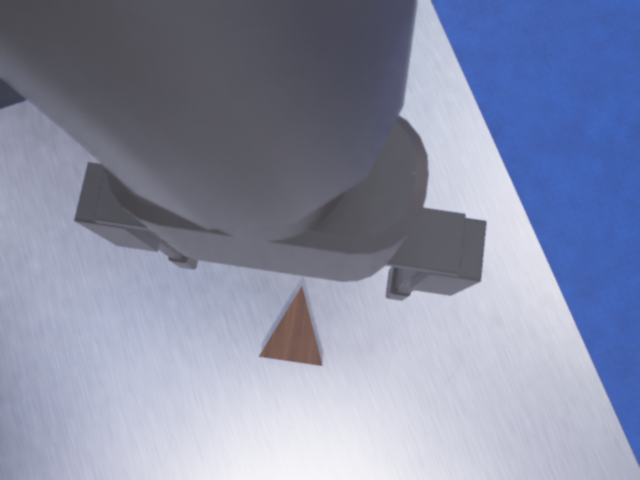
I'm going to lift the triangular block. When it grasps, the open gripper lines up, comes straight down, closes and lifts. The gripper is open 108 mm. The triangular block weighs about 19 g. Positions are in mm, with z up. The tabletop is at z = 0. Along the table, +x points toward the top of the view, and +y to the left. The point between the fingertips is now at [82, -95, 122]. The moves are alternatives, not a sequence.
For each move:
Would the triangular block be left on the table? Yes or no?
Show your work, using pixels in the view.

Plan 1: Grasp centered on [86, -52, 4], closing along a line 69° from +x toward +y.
Open fingertips: [177, 261] and [308, 312]
Their height above the table: 4 mm
Way in: a finger hits the triangular block at [305, 321].
Answer: Yes

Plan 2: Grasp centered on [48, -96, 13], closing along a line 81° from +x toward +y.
Open fingertips: [227, 324] and [371, 348]
Their height above the table: 13 mm
Way in: clear.
The fingers overlap it by 11 mm from their tips.
Width at the pads: 36 mm
Once gripped, the pads press on it about 25° from head-on.
Weight: about 19 g
Center of mass: [294, 336], 0 mm horizontally from the middle of where it's gripped
The pads can hold that.
Answer: No
